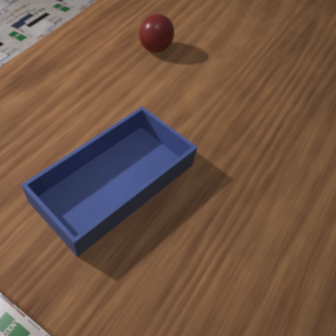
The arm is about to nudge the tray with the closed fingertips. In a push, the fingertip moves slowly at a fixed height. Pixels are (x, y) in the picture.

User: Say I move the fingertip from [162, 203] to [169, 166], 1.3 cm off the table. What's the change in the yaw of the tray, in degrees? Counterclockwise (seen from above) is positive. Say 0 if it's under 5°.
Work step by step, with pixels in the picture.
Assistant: In the picture, it goes mostly up.
The center of mass is at [113, 177].
The push's line passes right of the center of mass.
Pushing up, right of the center of mass, turns it counterclockwise.
Answer: 10
